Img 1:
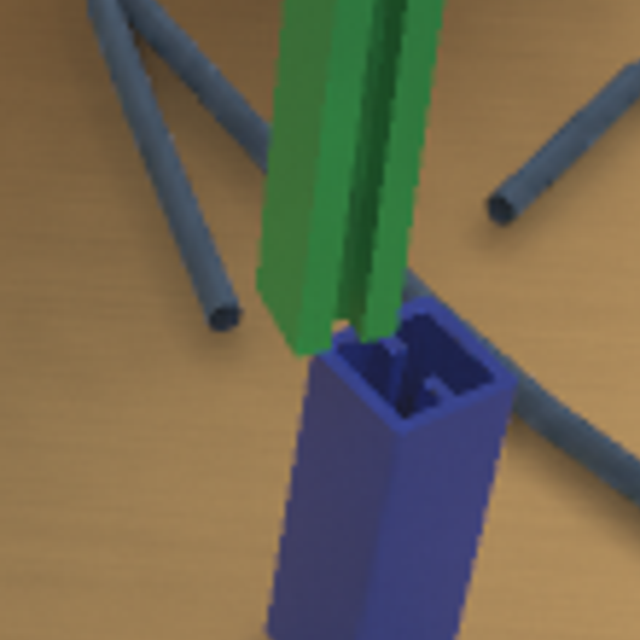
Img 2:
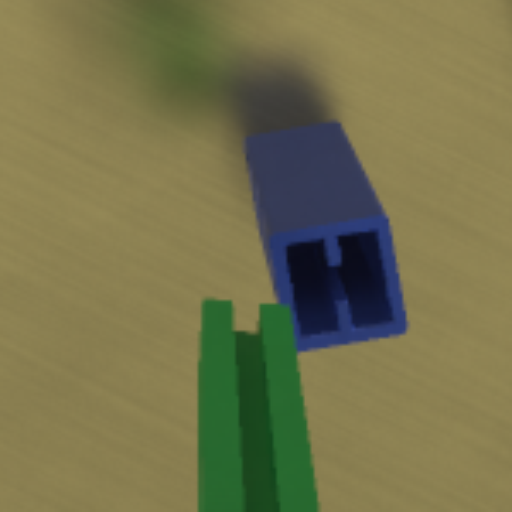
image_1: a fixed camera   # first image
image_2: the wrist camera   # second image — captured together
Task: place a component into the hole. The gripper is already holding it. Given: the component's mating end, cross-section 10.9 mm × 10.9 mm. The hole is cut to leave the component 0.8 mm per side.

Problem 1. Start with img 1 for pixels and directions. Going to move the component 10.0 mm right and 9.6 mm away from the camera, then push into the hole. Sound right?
Not yet. Tilt the component's rear end 2.0 degrees away from the camera, pivoting on its tip. Roll it 13.4 degrees counterclockwise, as seen from its rear end. Then make that move, and push it straight in.
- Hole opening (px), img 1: (414, 362)
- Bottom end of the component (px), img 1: (325, 311)
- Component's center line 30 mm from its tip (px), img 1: (353, 78)
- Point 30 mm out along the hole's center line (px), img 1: (459, 139)
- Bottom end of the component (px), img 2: (243, 344)
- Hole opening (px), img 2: (338, 284)
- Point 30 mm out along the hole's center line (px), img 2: (374, 384)
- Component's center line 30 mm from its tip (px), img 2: (251, 466)
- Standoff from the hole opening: 13.5 mm
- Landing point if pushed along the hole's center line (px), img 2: (235, 302)
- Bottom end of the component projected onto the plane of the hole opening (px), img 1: (308, 408)

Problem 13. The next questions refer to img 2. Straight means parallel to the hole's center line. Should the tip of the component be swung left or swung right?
It should be swung left.

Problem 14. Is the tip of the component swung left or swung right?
It's swung right.

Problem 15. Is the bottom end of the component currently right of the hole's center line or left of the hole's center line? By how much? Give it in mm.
Left, 13.8 mm
